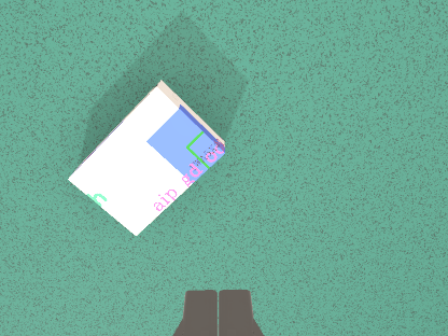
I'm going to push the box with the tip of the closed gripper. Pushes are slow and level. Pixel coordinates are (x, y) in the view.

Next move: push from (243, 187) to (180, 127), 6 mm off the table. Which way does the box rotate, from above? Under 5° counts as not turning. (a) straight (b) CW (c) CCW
c
